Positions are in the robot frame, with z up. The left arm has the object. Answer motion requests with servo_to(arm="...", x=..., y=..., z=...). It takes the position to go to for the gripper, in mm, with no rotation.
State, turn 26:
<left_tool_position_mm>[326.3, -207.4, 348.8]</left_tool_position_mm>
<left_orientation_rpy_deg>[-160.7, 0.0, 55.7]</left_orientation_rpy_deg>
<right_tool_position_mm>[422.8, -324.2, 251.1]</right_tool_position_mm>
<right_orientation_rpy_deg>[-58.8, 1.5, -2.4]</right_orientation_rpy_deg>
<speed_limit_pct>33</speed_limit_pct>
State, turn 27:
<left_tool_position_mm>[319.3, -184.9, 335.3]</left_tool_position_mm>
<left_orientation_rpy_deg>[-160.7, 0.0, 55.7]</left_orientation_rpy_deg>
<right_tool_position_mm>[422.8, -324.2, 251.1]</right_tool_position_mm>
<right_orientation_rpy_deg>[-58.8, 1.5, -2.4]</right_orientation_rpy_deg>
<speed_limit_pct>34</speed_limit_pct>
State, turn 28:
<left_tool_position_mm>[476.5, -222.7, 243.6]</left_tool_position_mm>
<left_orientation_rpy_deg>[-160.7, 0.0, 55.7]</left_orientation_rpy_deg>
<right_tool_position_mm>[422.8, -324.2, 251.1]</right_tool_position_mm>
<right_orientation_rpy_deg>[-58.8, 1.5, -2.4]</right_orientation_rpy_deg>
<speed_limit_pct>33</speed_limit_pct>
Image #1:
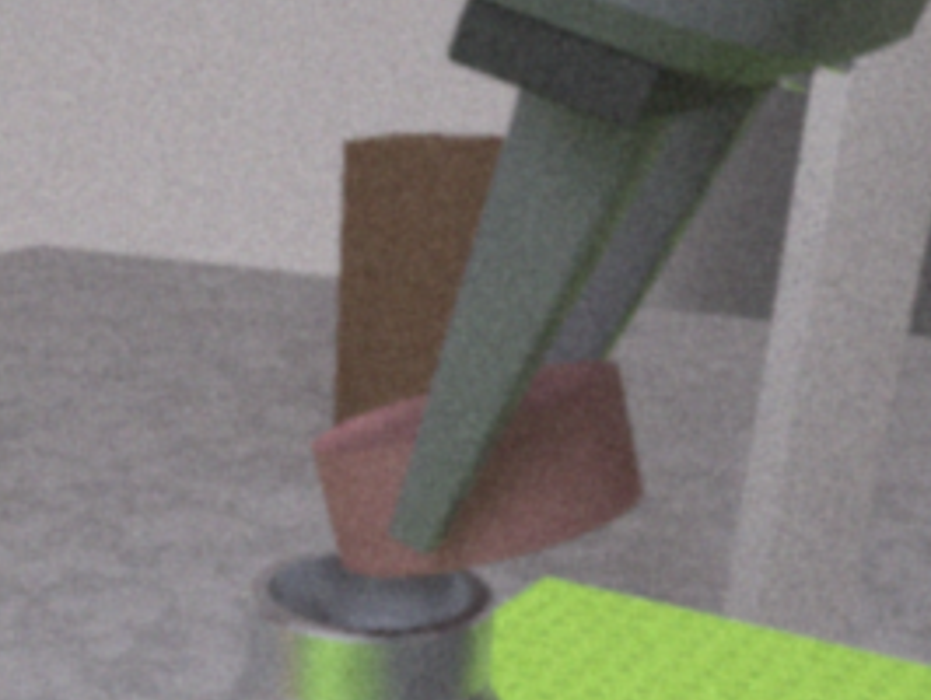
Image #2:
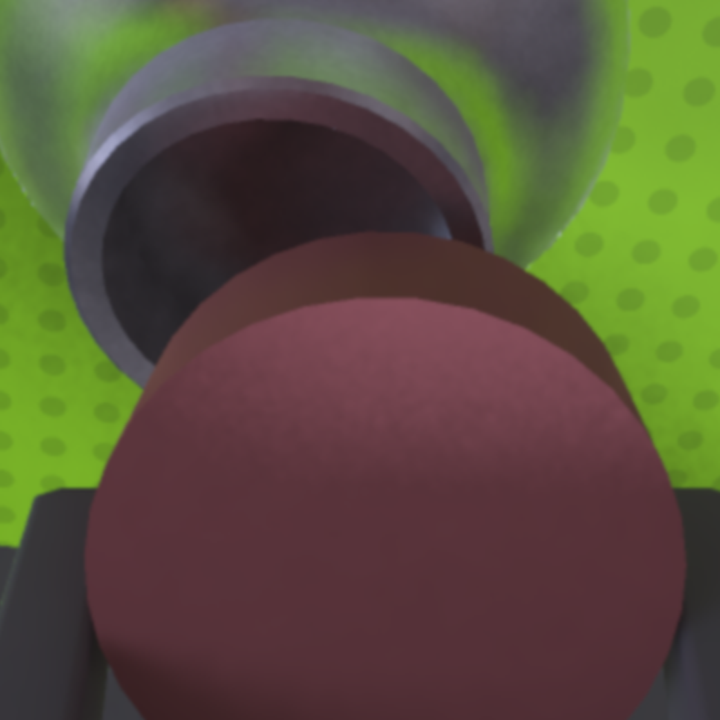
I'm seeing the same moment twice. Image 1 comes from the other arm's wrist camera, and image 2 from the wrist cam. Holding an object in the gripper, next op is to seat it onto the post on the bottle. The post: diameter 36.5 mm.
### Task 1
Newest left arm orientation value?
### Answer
[-160.7, 0.0, 55.7]
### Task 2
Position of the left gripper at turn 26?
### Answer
[326.3, -207.4, 348.8]
